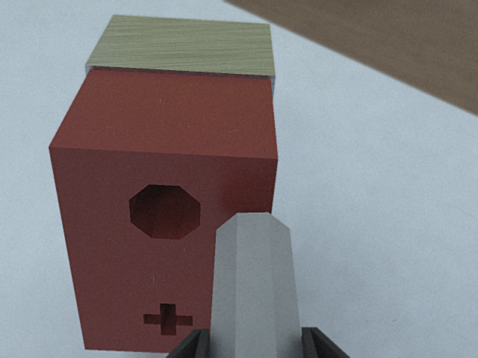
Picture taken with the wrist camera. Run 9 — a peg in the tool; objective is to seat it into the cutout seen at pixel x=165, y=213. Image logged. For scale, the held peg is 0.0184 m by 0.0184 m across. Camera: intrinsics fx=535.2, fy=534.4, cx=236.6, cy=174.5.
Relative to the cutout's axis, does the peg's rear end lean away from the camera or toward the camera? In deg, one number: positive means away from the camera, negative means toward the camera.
0
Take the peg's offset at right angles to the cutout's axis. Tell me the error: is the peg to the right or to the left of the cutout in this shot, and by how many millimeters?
To the right, 23 millimeters
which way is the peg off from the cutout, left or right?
right
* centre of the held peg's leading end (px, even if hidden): (253, 238)
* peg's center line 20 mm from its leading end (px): (254, 299)
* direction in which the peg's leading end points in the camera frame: [0.01, -0.59, 0.81]
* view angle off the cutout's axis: 41°
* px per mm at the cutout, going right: 3.8
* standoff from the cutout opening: 8 mm
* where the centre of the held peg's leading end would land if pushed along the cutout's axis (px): (252, 218)
